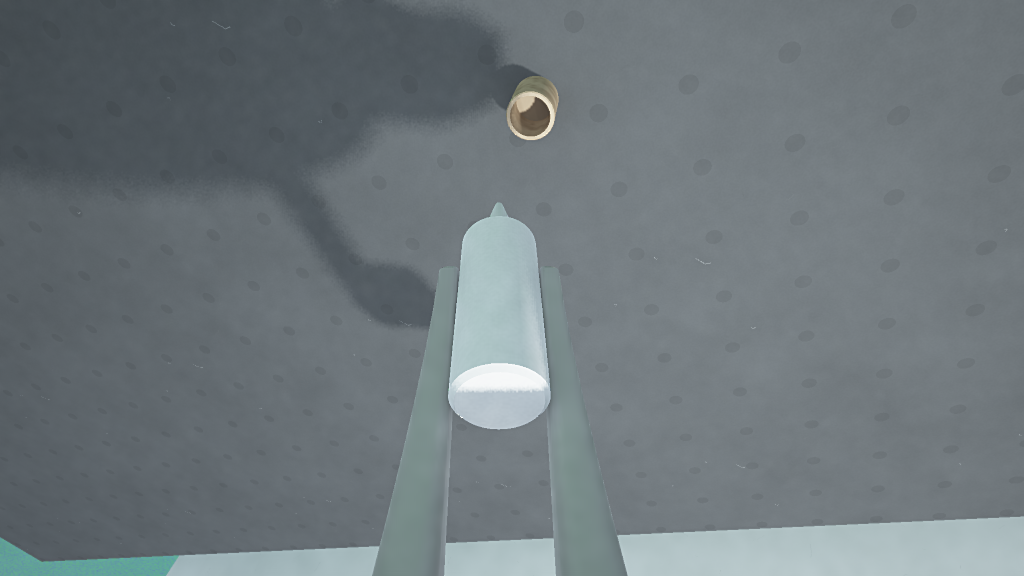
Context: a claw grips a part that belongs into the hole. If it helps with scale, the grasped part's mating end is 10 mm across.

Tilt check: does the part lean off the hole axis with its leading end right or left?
left
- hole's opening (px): (530, 116)
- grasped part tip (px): (498, 205)
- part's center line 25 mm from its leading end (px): (499, 262)
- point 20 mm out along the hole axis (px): (523, 135)
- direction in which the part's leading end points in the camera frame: [-0.02, -0.64, 0.77]
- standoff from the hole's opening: 70.8 mm
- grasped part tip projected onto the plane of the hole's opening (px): (529, 117)
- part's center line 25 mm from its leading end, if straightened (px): (481, 257)
